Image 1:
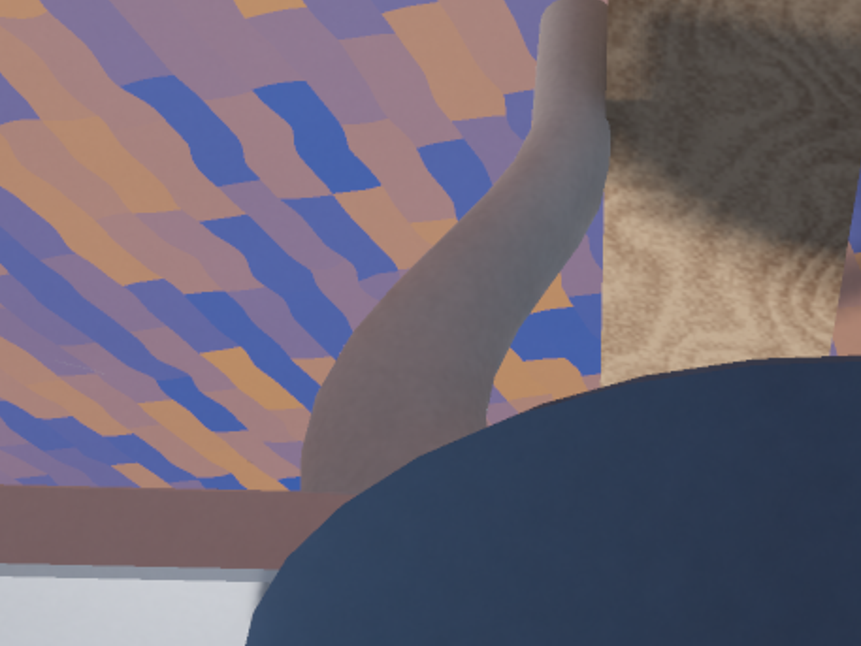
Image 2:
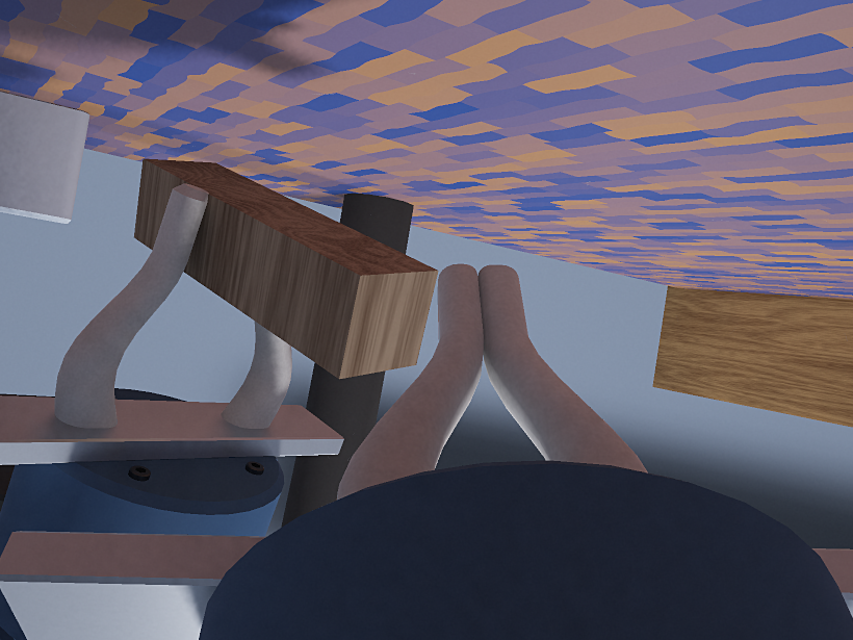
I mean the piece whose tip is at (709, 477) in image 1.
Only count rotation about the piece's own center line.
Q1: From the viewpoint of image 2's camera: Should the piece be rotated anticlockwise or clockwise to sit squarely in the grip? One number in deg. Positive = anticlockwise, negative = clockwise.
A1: -12

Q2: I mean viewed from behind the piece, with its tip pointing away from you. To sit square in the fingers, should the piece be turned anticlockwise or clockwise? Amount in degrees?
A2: 12 degrees anticlockwise

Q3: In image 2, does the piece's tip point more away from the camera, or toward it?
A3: Toward

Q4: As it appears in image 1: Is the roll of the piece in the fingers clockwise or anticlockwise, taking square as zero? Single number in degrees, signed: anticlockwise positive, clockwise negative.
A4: -12

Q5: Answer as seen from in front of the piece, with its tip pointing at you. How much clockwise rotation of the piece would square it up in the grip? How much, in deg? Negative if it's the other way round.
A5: 12
